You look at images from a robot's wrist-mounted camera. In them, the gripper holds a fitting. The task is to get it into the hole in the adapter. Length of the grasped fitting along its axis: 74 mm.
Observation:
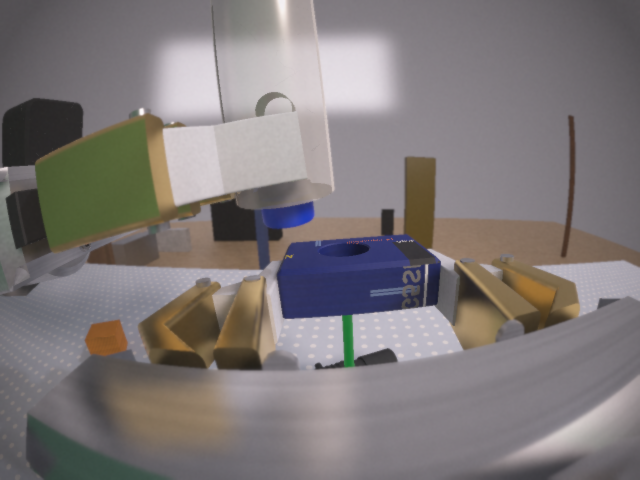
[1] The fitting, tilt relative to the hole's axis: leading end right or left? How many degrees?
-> right, 2.2 deg
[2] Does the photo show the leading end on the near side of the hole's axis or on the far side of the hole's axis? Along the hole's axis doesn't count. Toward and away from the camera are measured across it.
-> near side
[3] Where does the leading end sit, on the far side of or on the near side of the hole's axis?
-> near side
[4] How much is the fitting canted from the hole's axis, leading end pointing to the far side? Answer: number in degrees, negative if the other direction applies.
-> 9.4
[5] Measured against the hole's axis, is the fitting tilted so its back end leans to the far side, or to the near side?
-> near side
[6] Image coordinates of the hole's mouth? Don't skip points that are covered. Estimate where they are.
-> [343, 248]
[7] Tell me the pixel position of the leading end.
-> [289, 219]
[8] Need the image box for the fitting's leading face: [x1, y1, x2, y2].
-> [265, 211, 313, 228]
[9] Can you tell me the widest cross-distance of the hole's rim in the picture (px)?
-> 50 px
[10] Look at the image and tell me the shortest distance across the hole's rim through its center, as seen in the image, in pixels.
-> 14 px
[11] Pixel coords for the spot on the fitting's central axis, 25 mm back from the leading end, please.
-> [277, 140]
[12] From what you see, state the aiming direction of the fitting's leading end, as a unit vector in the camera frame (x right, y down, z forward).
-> [0.11, 0.90, 0.41]
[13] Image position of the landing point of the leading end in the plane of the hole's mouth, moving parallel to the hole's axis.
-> [293, 258]
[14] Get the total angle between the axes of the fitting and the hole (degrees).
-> 9.7 deg
